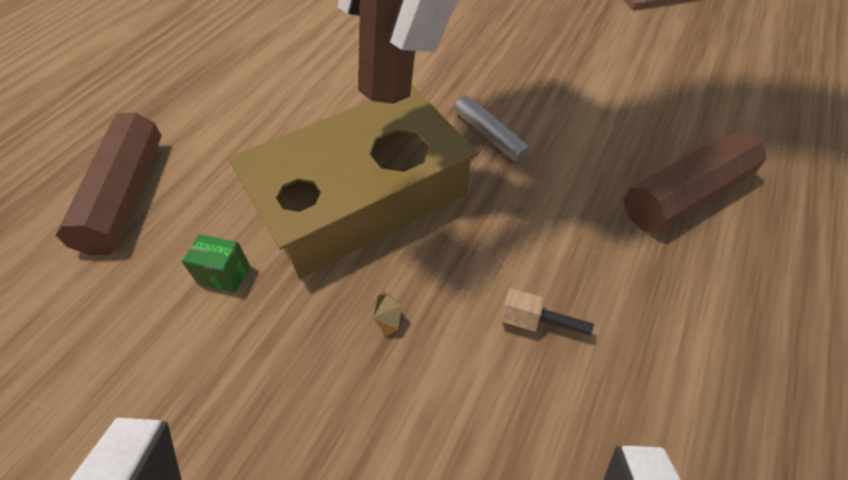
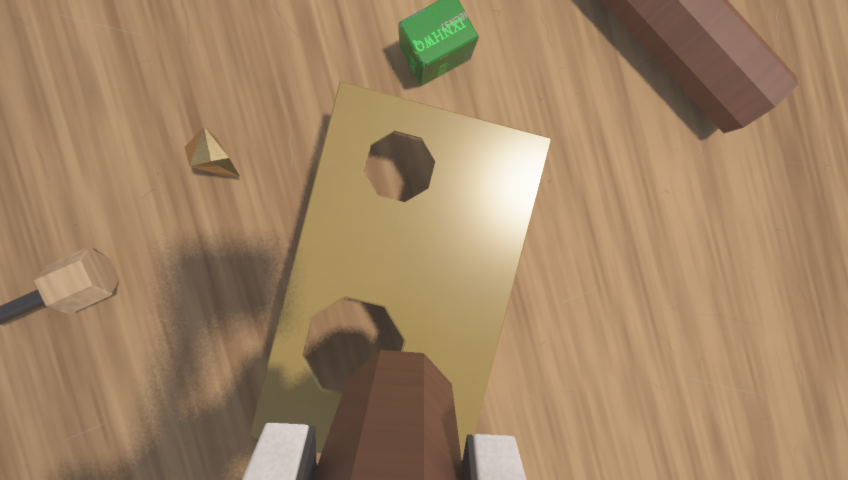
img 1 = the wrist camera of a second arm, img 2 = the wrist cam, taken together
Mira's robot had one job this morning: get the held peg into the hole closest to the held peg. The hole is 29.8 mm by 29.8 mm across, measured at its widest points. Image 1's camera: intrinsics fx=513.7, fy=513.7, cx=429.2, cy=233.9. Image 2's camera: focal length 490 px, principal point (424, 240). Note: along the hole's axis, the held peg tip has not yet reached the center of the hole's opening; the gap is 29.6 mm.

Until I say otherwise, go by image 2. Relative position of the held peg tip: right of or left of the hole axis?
Right
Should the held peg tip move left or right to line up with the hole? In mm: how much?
15.7 mm left
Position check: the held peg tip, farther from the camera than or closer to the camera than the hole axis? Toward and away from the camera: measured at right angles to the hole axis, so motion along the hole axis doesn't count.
Farther
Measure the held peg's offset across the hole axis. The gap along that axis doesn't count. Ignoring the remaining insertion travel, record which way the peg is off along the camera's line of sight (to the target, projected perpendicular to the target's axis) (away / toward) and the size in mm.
Away, 2.9 mm
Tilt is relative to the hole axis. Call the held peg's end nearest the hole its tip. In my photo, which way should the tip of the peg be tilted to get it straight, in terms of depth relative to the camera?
Away from the camera
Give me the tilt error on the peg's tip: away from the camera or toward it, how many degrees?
Toward the camera, 8.0°
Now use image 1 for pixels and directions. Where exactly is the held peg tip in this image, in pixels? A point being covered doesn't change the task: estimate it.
(385, 87)
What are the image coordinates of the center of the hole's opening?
(399, 149)
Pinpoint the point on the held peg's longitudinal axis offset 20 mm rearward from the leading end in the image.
(387, 51)
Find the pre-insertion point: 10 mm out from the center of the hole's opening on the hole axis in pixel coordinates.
(398, 135)
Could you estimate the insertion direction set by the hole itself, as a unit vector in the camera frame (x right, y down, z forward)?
[-0.01, 0.59, 0.81]
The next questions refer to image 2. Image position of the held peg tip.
(398, 400)
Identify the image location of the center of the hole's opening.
(353, 348)
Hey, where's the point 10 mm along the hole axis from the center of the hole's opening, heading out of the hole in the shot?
(349, 356)
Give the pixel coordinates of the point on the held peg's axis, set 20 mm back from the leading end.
(394, 445)
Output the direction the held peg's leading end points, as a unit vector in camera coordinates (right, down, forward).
[0.00, -0.16, 0.99]
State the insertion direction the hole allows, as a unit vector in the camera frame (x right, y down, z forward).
[-0.04, -0.02, 1.00]
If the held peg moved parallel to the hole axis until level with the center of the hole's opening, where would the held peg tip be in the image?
(399, 367)
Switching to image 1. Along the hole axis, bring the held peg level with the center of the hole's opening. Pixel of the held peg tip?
(388, 130)
